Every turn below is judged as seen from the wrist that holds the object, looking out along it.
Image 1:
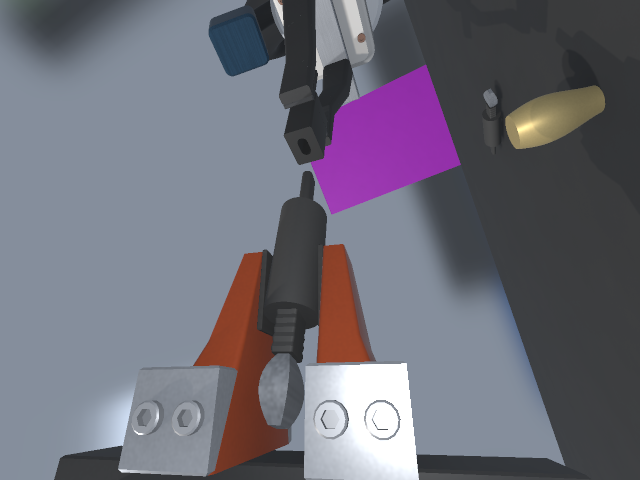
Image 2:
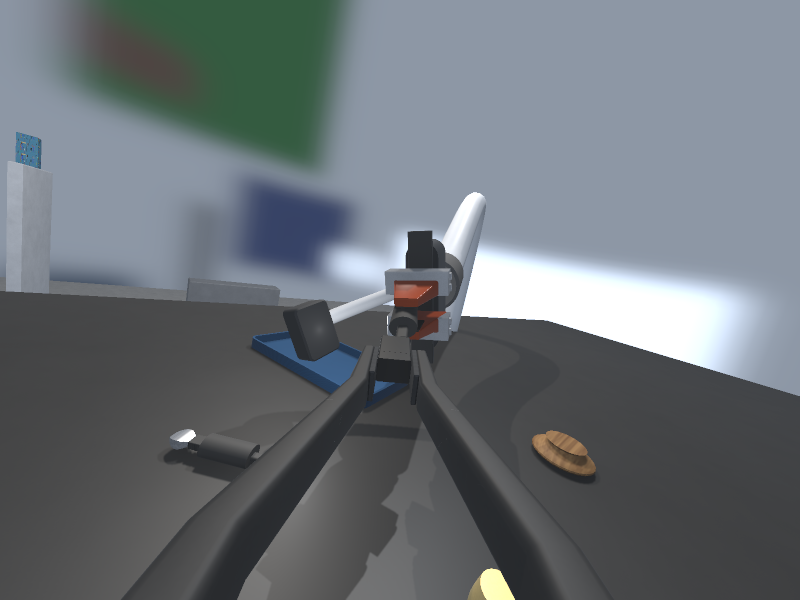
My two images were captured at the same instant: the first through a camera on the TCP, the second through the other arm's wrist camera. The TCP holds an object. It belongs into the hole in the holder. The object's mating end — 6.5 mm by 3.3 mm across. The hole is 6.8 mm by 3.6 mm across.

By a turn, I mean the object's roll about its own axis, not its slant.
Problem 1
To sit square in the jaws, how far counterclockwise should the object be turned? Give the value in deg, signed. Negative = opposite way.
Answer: -0.1
